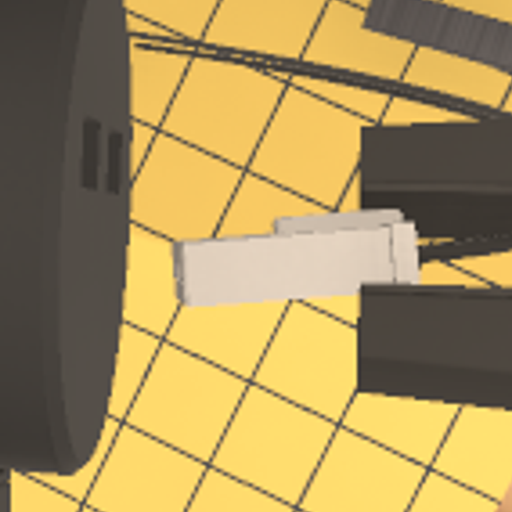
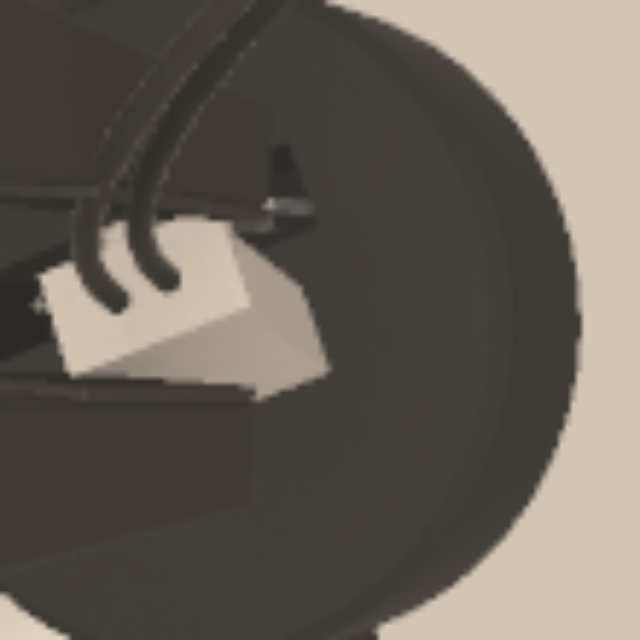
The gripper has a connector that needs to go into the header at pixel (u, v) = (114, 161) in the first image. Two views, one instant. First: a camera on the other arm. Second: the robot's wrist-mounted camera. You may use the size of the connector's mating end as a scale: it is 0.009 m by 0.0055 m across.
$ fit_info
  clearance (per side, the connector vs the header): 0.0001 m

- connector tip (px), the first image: [177, 273]
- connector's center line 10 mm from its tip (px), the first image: [291, 264]
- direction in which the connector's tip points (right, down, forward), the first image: [-0.99, 0.09, 0.08]
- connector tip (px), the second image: [248, 357]
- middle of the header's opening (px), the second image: [240, 211]
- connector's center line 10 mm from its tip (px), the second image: [198, 325]
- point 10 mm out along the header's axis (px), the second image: [171, 203]
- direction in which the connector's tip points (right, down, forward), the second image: [0.33, 0.23, 0.91]
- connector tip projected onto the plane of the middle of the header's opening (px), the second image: [288, 356]
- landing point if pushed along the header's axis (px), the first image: [109, 269]
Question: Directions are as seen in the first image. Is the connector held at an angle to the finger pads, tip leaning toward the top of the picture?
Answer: no
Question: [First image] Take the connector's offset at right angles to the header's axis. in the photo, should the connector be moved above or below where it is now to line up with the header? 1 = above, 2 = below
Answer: 1
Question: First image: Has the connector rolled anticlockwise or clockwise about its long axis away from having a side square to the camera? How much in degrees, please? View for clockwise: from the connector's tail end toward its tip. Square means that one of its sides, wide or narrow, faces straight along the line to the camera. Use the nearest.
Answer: 3 degrees anticlockwise
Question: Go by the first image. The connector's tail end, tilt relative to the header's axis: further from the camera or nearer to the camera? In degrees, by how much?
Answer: 11 degrees further
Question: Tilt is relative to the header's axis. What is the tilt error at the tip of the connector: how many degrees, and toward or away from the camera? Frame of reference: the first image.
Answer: 11° toward the camera
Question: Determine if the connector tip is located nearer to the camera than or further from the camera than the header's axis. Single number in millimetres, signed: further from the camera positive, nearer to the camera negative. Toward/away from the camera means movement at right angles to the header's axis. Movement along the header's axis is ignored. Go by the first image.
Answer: -0.2
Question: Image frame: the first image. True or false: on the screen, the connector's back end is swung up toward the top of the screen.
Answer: True
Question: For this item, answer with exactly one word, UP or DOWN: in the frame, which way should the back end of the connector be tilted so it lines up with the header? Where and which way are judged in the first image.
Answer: DOWN
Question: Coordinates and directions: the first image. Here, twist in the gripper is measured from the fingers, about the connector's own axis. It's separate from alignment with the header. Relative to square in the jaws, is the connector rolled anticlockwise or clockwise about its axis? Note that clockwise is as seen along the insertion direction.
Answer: anticlockwise
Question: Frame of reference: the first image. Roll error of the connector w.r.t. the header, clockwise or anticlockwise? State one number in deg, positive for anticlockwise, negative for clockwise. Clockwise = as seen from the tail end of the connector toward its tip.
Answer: 2
